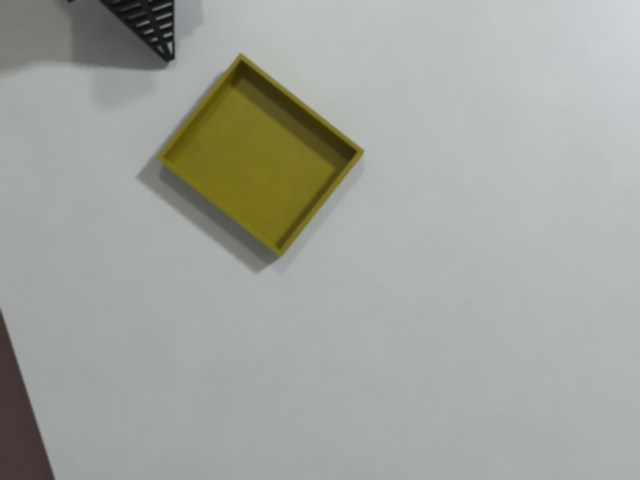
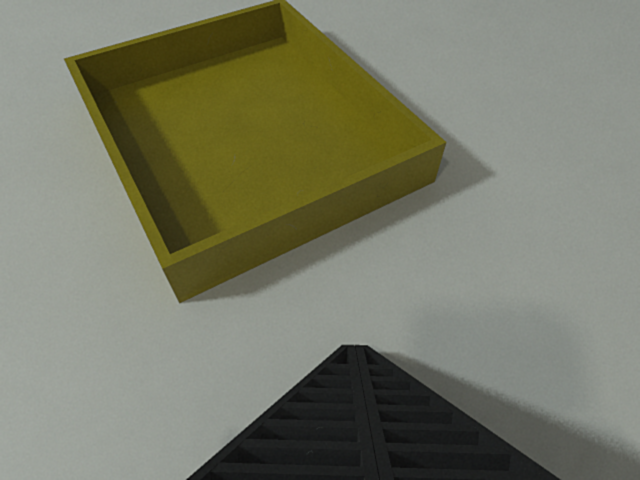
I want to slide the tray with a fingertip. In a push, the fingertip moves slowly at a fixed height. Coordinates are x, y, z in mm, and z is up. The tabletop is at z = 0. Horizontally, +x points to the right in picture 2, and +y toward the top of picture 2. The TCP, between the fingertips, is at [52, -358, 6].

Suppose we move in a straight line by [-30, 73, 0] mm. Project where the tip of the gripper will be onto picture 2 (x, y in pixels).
[272, 183]

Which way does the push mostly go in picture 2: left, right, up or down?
up

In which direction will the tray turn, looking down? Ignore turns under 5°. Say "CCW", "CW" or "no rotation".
no rotation

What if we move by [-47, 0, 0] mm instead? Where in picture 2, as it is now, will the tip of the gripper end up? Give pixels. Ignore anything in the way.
[202, 355]

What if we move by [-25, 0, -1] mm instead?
[275, 357]

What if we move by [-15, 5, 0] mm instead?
[307, 339]
